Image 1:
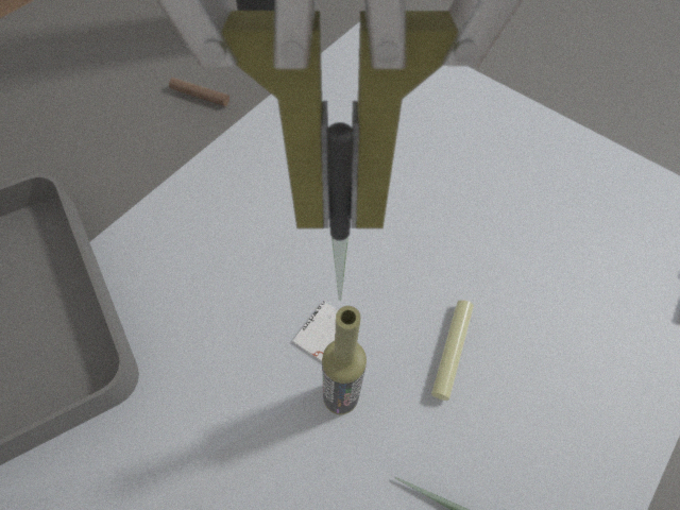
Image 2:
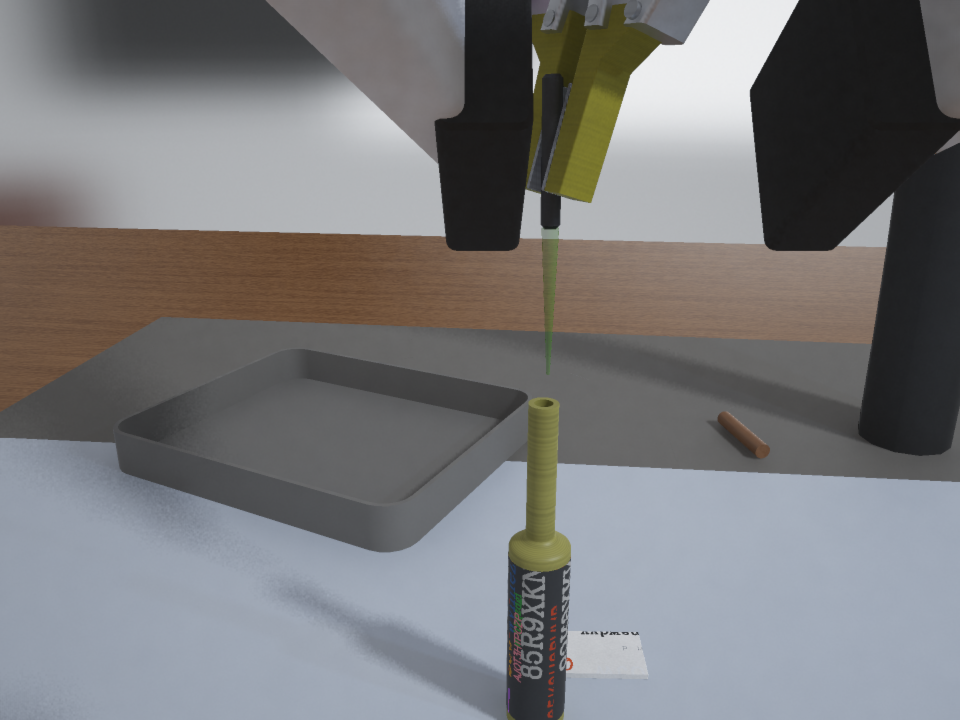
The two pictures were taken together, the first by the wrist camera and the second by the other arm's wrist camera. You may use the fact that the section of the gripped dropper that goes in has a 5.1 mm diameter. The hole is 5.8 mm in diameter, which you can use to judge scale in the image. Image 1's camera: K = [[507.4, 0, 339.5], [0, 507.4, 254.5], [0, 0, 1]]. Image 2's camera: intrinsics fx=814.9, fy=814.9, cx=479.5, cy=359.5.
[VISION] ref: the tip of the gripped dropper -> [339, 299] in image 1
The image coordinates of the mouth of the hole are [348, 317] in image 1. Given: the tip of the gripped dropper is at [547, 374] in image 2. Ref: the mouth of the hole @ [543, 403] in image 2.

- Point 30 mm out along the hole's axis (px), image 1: [351, 280]
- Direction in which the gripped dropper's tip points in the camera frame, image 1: [0.00, 0.49, 0.87]
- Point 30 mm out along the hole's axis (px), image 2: [546, 307]
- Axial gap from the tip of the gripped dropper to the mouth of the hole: 7.5 mm
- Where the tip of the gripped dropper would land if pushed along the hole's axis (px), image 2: [547, 397]
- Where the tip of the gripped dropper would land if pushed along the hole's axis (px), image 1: [339, 307]

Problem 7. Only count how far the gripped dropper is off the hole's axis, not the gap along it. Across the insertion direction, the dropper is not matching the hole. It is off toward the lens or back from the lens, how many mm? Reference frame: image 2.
Back from the lens, 4.8 mm.

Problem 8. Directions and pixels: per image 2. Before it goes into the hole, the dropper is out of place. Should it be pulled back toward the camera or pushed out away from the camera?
Pulled back

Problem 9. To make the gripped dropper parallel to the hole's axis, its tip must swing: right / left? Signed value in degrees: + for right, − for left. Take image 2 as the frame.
-1

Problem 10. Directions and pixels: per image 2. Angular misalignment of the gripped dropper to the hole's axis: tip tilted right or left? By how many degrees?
Right, 1°

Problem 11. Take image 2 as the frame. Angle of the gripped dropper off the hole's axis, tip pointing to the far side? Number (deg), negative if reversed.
-1

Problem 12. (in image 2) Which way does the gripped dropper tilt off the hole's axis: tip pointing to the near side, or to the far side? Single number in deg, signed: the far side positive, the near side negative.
-1
